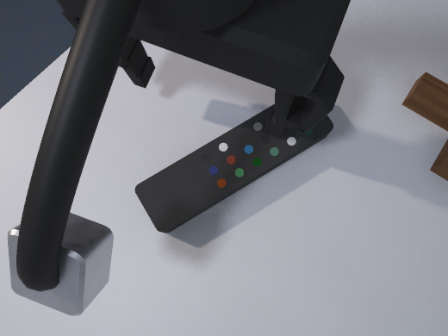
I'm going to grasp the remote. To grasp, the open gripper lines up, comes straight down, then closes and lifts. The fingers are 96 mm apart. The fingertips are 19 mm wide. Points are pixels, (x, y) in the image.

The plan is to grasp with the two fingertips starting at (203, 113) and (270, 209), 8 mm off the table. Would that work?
Yes.
